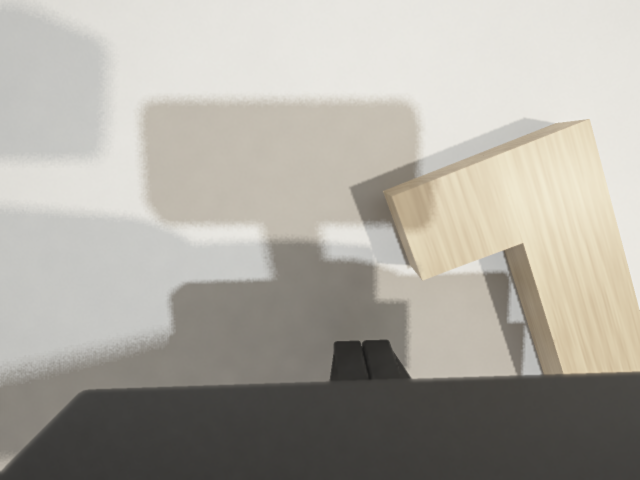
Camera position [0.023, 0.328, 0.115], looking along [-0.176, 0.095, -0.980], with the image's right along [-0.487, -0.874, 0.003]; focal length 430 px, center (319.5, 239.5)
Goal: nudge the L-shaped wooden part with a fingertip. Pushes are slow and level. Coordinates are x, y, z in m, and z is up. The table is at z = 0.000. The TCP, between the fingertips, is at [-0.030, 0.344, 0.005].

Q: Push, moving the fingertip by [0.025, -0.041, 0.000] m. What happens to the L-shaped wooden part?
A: It slides, and turns clockwise by about 25° (seen from above).
